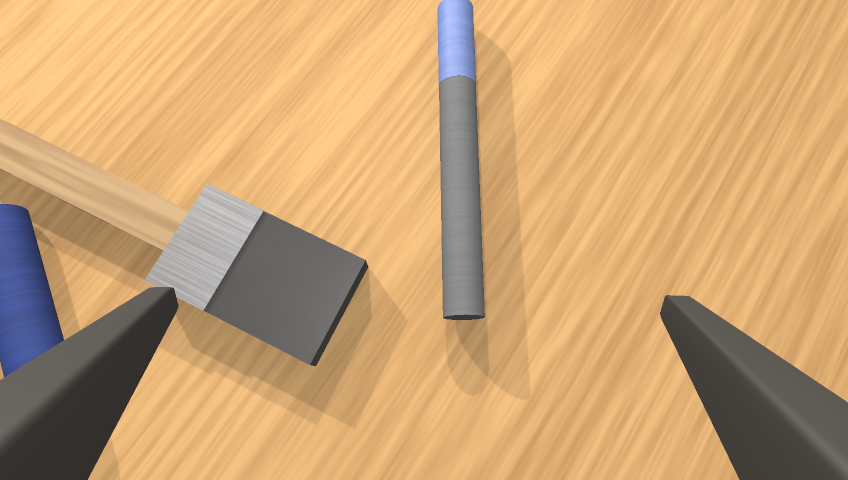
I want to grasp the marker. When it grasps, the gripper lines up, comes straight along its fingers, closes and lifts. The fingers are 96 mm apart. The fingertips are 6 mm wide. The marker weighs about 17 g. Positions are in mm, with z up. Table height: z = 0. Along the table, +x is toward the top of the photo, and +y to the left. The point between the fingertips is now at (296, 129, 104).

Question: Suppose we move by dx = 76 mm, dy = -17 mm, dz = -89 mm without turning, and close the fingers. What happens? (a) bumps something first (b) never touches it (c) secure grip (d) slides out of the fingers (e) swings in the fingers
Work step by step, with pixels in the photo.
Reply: Open fingertips: (341, 147) and (579, 151)
Their height above the table: 15 mm
Way in: clear.
The fingers overlap it by 4 mm from their tips.
They meet a corner or a slope.
That's too steep for friction to hold.
Answer: d

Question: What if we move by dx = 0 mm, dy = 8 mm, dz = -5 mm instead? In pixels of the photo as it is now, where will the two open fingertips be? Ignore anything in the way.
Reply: (149, 301) and (614, 308)

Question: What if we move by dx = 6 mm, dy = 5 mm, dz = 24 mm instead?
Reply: (83, 230) and (696, 241)

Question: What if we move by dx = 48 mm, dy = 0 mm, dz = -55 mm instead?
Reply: (271, 177) and (567, 182)

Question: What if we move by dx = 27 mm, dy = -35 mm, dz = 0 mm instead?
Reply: (358, 170) and (809, 178)

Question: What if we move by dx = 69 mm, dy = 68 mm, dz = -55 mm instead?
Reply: (71, 120) and (358, 125)
